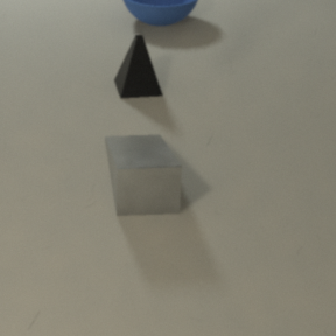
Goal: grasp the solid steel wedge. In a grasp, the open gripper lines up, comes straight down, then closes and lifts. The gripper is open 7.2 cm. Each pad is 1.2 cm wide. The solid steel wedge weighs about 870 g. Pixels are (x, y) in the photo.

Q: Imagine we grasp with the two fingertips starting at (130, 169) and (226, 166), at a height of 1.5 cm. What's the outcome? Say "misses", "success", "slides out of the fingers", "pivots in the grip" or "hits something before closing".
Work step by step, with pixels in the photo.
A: Way in: a finger hits the solid steel wedge at (129, 157).
Answer: hits something before closing
